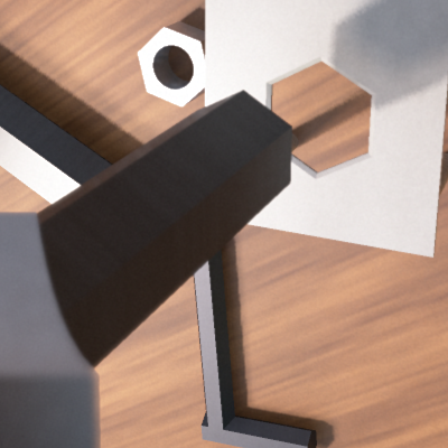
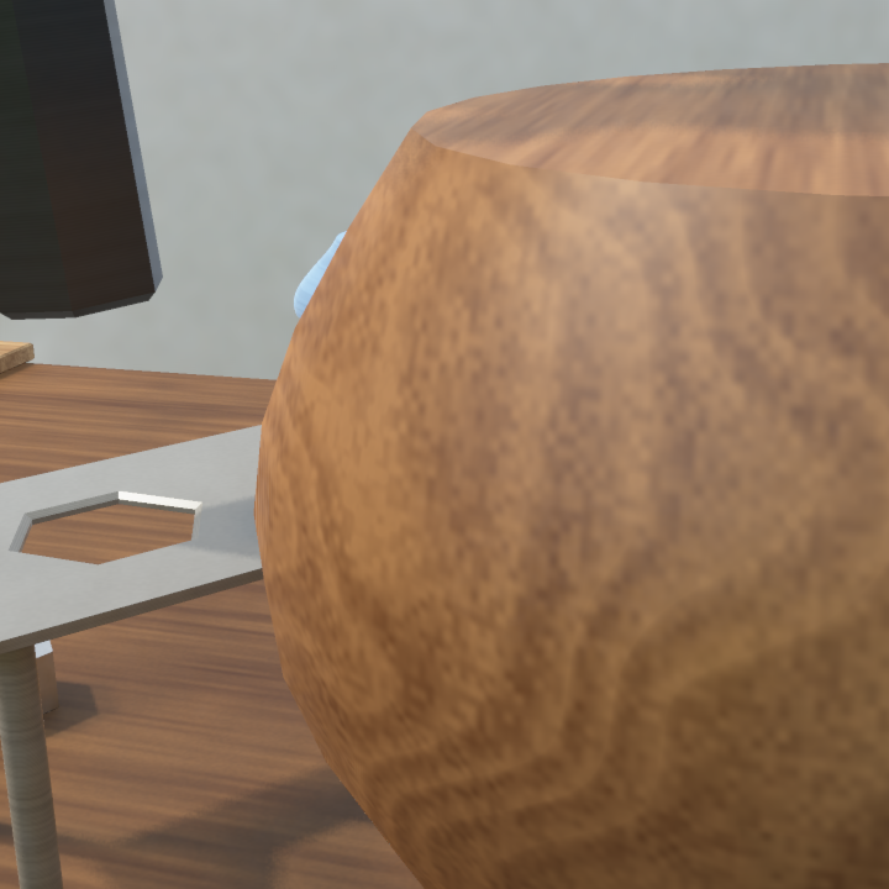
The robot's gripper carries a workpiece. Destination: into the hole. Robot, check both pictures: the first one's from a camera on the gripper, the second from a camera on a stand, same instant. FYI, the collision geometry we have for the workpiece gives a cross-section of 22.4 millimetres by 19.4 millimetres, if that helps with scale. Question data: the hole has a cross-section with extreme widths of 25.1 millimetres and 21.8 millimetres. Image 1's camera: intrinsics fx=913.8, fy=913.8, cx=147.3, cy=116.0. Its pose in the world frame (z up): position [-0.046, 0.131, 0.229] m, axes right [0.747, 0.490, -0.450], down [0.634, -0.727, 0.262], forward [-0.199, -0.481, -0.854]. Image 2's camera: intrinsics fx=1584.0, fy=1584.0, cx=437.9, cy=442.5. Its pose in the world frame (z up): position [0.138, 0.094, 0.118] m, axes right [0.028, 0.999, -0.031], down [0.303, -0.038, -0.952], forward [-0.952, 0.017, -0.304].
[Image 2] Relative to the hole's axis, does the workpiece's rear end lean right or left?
Left
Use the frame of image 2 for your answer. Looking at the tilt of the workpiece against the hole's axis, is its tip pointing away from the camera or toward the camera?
Toward
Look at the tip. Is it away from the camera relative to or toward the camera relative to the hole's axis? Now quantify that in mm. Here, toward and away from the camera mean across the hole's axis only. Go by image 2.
6.1 mm away
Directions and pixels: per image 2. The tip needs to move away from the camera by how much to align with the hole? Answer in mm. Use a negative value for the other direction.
-6.1
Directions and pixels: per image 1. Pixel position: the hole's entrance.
(318, 119)
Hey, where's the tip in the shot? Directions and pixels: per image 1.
(245, 144)
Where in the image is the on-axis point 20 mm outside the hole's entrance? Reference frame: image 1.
(288, 146)
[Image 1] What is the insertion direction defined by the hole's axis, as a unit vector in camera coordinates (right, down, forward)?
[0.45, -0.26, 0.85]
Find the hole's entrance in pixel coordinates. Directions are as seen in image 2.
(108, 525)
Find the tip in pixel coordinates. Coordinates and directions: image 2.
(85, 303)
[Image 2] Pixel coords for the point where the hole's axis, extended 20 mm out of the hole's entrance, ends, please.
(94, 378)
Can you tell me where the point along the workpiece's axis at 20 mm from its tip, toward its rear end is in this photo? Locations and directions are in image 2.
(56, 147)
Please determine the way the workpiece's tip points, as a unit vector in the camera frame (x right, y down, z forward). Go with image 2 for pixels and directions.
[0.12, 0.95, 0.28]
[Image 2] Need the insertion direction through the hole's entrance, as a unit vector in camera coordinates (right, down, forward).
[0.03, 0.95, 0.30]
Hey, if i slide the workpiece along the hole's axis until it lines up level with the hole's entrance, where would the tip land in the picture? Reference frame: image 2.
(106, 510)
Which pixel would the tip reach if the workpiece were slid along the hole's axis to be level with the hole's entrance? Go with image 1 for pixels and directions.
(293, 106)
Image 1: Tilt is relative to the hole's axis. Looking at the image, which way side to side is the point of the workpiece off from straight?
Right
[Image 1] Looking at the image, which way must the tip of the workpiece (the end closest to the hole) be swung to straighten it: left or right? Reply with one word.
left
